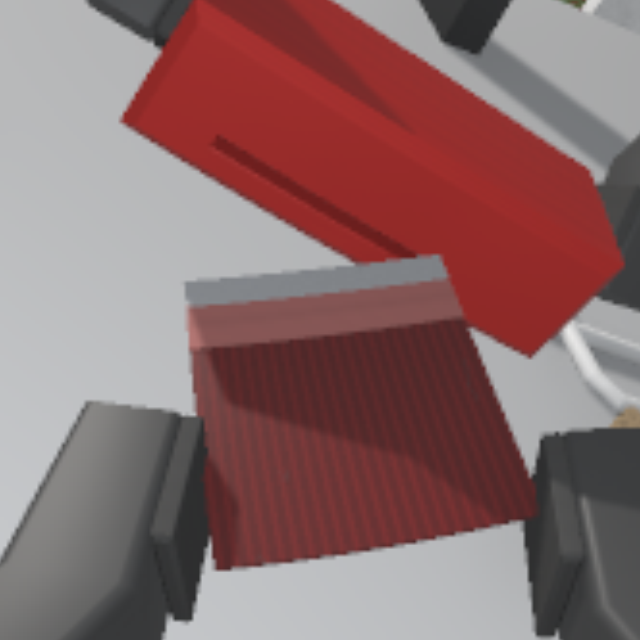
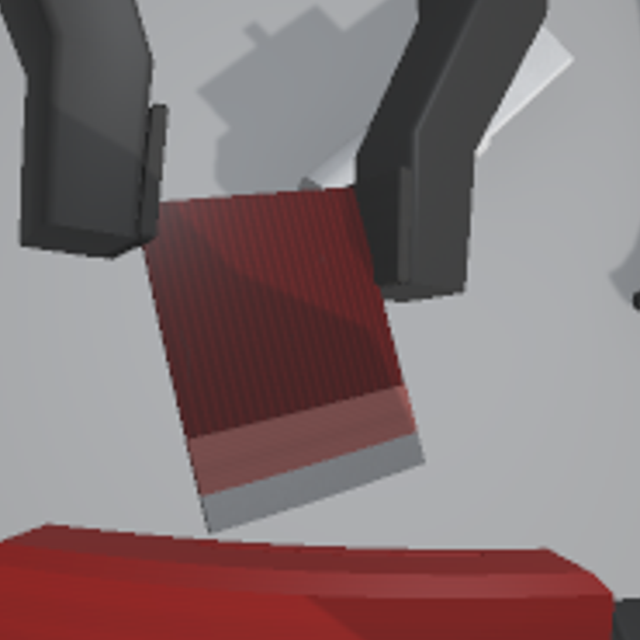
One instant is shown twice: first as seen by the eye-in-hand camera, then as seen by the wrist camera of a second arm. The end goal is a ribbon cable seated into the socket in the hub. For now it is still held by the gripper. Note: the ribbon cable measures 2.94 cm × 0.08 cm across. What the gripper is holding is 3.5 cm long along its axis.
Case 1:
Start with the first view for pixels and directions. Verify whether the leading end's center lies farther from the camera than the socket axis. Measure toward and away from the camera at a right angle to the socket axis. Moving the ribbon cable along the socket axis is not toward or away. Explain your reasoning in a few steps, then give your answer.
The first view: leading end at [314, 271], socket at [327, 210]
The second view: leading end at [326, 497], socket at [341, 552]
Let g be the gap along the axis, d the offset away from the first view's camera, and s the offset to the right in the first view
s ≈ -0.4 mm
In the first view it looks 7.1 mm out along the axis: 0.54 g + 0.84 d = 7.1
In the second view it looks 6.1 mm out along the axis: 0.99 g + 0.15 d - 0.08 s = 6.1
Solving: g = 5.4 mm, d = 5.0 mm
Answer: yes

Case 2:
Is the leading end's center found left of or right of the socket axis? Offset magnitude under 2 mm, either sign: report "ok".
ok

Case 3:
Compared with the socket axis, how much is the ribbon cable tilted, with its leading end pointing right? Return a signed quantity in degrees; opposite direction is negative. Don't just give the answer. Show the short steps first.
Leading end at [314, 271]
30 mm back along its center line: [371, 496]
If it were straight, that would be at [283, 473]
The difference has a component of 92.1 px right
At about 11.45 px/mm, that's 92.1 / 11.45 = 8.0 mm
Its tail end leans asin(8.0 / 30) = 15° that way, so its leading end points left
Answer: -15

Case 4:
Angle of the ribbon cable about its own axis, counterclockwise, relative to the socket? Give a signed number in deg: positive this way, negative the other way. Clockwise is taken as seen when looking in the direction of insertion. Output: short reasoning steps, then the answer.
Across its leading end, its midline runs from [188, 283] to [435, 257]
Matched to the socket, that would run from [202, 231] to [412, 305]
So it's rolled about 32° counterclockwise
Answer: 32

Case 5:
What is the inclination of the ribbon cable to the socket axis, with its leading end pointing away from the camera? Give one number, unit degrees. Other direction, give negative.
-6

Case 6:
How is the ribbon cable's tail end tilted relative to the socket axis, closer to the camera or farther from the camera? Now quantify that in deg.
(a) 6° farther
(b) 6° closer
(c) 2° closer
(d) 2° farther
a
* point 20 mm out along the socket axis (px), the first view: [310, 320]
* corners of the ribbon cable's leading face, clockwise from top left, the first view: [187, 281], [435, 255], [435, 260], [188, 286]
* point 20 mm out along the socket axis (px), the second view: [349, 365]
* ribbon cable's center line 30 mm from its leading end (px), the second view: [262, 239]
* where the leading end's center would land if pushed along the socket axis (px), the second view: [323, 544]
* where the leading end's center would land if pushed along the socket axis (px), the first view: [318, 244]

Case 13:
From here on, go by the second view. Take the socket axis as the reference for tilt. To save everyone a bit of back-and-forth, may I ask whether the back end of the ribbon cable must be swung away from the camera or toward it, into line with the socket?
Away

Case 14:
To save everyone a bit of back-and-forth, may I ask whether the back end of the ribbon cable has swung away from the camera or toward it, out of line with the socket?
Toward

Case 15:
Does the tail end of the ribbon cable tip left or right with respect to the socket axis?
left

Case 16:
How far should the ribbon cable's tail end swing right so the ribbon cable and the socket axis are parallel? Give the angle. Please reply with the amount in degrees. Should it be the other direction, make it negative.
17
